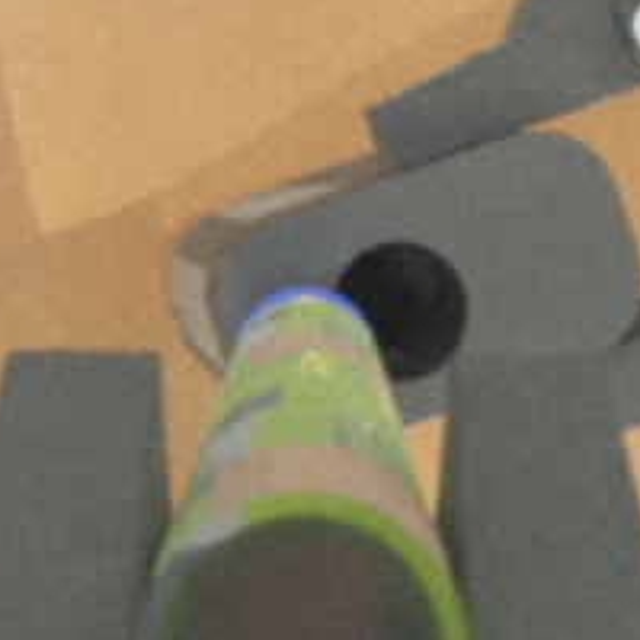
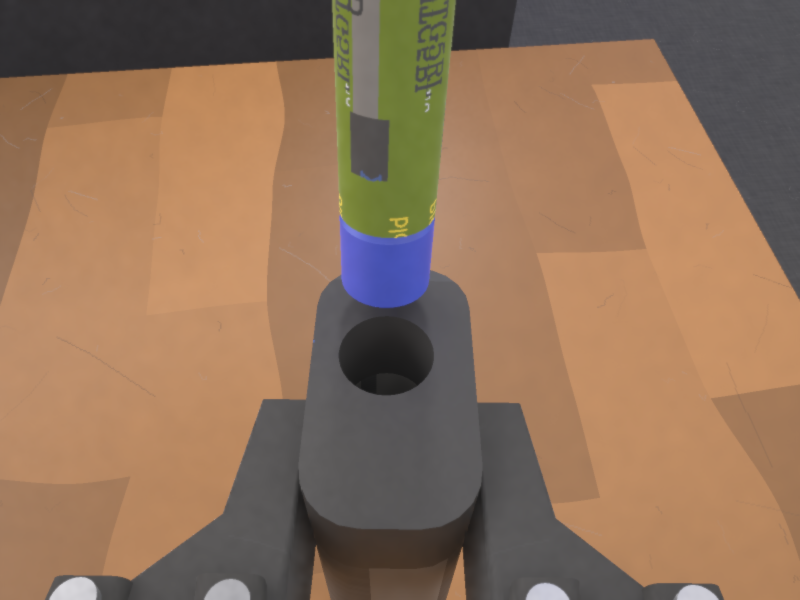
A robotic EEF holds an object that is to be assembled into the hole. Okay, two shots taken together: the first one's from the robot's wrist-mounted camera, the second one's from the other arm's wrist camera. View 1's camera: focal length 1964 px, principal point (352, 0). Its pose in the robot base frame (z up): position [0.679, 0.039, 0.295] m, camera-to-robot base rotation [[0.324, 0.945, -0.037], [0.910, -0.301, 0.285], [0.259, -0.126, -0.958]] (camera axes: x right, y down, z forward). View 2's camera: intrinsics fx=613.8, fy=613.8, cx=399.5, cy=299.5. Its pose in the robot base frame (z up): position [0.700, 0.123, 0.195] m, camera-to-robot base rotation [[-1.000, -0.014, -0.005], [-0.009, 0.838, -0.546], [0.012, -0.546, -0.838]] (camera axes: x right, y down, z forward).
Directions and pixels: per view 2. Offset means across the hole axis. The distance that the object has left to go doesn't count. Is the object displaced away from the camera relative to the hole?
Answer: Yes
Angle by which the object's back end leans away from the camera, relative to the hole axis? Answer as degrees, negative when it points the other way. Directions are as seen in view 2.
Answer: 7.8
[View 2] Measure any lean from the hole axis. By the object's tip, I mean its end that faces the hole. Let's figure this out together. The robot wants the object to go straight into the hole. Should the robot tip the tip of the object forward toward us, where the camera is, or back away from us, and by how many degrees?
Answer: Back away from us, 7.8 degrees.
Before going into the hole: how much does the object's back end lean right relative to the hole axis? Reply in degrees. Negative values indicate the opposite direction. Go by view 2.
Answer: 1.3
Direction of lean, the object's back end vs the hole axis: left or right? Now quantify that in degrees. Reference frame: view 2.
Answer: 1.3° right
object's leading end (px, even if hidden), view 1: (305, 355)
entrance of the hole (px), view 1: (399, 311)
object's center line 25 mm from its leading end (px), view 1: (305, 391)
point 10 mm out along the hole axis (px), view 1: (420, 318)
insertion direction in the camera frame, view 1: [-0.16, 0.10, 0.98]
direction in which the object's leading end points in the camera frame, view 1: [-0.02, 0.07, 1.00]
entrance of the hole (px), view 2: (386, 353)
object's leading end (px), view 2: (385, 283)
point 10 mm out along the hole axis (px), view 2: (386, 307)
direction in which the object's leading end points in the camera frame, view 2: [-0.04, 0.73, 0.68]
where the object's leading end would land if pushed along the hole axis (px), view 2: (385, 298)
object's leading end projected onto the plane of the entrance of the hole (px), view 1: (300, 352)
